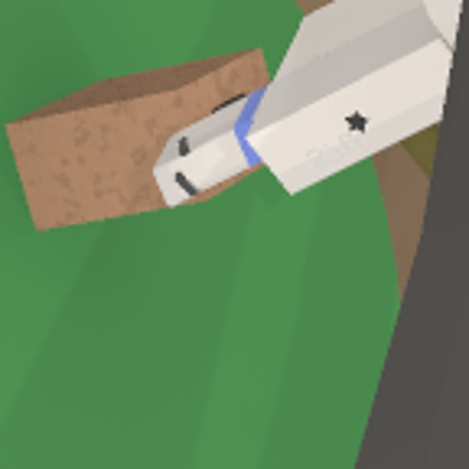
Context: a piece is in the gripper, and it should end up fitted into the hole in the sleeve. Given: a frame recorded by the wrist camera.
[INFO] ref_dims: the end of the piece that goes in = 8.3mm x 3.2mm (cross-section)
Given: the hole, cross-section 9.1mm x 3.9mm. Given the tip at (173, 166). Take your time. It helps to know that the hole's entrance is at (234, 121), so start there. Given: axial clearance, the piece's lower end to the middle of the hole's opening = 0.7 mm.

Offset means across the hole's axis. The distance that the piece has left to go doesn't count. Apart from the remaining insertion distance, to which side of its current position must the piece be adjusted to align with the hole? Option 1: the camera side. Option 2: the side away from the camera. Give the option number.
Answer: 2
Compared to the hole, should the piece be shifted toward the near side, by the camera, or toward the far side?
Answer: Toward the far side, 11 mm.
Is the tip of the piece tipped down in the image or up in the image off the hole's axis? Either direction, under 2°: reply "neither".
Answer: Down
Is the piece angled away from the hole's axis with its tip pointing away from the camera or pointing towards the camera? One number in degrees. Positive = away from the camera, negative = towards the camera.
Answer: 0
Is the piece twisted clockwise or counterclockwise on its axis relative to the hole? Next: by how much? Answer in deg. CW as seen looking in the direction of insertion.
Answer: Counterclockwise, 20°
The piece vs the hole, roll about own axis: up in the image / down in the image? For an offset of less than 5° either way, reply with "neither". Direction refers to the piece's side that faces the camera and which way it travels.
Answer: Down
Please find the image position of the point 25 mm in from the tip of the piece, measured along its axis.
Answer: (416, 41)
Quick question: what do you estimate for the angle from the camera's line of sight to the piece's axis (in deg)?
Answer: 57°
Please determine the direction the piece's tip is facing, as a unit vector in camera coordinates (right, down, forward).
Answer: [-0.84, 0.44, 0.32]
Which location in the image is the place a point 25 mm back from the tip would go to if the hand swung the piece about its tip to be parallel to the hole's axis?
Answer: (439, 116)
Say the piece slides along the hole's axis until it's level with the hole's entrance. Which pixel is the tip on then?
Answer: (165, 167)
